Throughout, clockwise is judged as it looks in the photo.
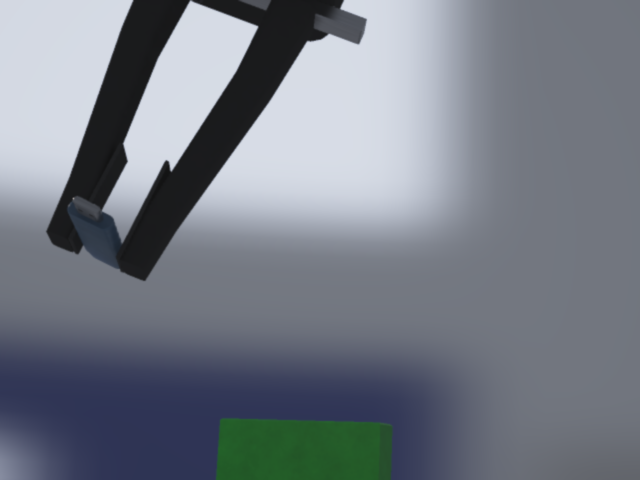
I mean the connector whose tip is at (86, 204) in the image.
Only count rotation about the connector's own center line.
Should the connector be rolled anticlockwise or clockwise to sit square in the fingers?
Anticlockwise
